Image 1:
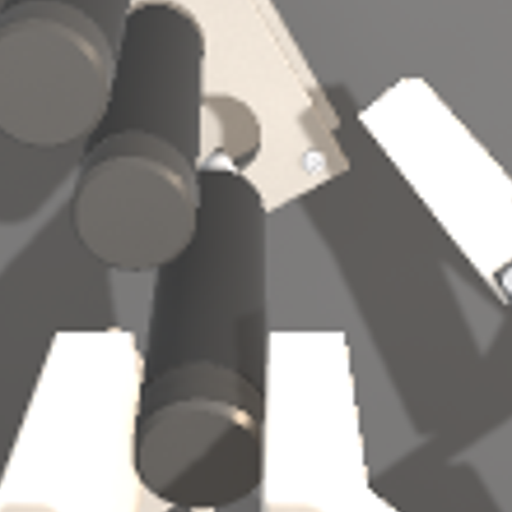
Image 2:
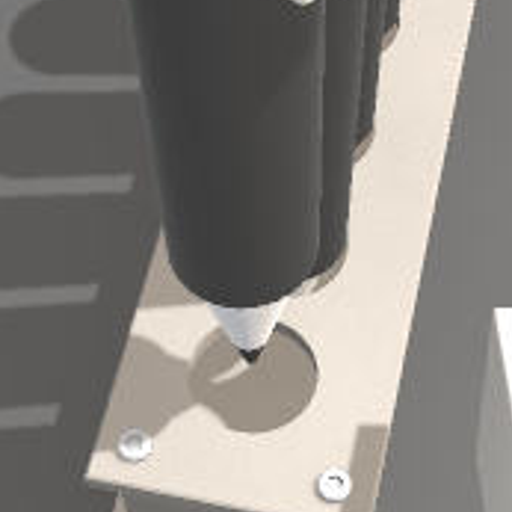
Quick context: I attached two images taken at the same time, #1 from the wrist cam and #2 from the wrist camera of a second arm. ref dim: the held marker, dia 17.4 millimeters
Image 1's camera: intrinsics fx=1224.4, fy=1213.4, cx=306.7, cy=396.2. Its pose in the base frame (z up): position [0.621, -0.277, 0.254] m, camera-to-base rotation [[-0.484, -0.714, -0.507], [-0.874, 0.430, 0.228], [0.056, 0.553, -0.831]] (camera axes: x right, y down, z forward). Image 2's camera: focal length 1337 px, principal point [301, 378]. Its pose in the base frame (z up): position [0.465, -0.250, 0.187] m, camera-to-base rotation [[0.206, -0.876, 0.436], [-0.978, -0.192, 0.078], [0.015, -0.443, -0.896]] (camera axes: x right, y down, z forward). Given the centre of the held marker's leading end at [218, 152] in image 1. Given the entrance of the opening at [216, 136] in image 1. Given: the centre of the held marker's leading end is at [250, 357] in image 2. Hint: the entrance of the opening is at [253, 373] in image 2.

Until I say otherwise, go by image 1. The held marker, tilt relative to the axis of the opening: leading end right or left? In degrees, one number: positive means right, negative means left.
+1
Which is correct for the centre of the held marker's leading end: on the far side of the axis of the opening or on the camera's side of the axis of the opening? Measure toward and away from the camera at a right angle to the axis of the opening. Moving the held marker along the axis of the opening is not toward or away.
far side
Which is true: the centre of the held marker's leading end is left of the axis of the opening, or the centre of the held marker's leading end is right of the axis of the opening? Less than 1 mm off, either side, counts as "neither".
neither
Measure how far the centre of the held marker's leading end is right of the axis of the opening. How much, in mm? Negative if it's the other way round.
+0.4
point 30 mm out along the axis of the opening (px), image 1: [215, 199]
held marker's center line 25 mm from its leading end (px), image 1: [215, 205]
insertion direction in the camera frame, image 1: [-0.06, -0.55, 0.83]
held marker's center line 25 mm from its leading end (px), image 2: [243, 257]
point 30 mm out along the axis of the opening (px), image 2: [248, 259]
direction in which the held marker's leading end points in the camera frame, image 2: [0.00, 0.45, 0.89]
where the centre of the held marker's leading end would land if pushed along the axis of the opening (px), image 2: [251, 378]
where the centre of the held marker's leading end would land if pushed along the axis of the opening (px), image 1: [218, 140]
